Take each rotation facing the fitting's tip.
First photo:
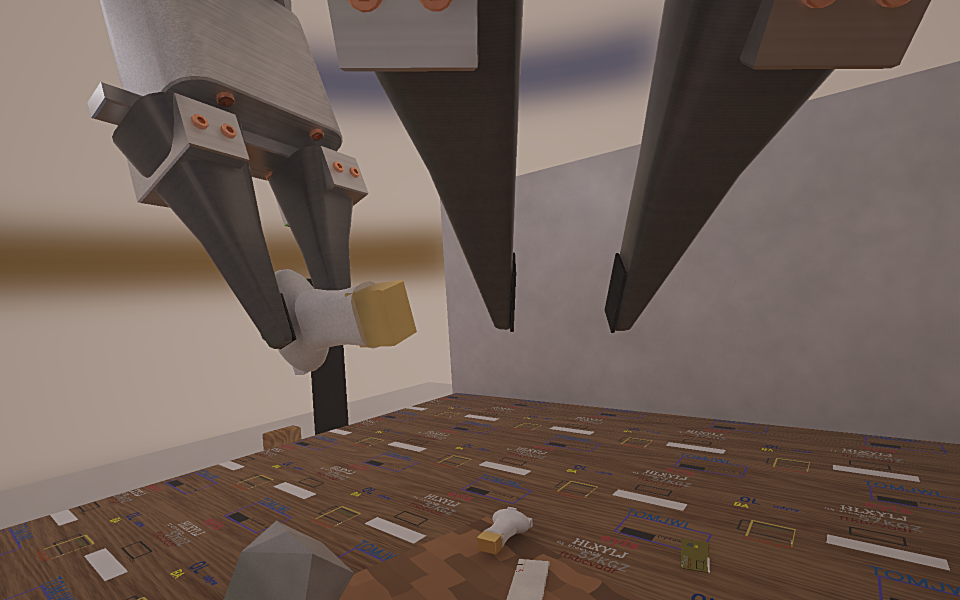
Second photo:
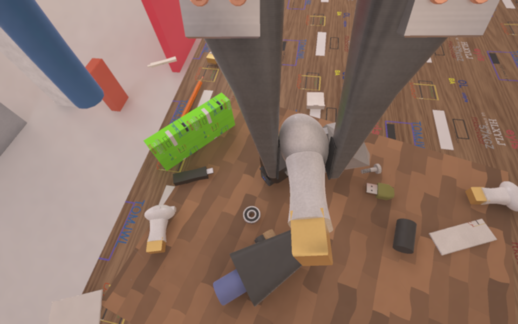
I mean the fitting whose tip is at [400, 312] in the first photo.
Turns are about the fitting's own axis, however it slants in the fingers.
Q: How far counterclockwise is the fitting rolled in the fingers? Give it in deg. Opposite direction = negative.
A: +17

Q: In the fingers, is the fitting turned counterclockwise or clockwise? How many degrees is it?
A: 17 deg counterclockwise

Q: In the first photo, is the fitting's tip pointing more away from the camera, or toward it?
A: Toward
